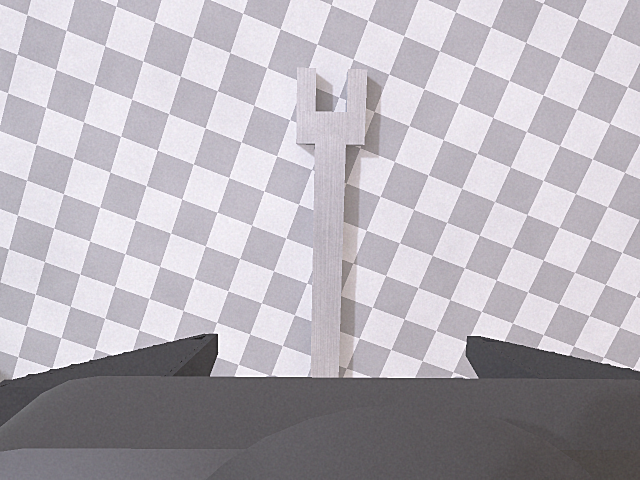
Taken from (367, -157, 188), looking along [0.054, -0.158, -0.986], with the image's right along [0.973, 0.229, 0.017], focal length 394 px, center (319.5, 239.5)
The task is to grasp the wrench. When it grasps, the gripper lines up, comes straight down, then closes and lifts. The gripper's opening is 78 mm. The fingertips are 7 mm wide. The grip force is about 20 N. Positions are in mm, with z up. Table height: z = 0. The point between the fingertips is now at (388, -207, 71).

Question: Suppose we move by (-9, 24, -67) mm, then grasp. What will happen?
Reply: It's held firmly, and lifts cleanly.
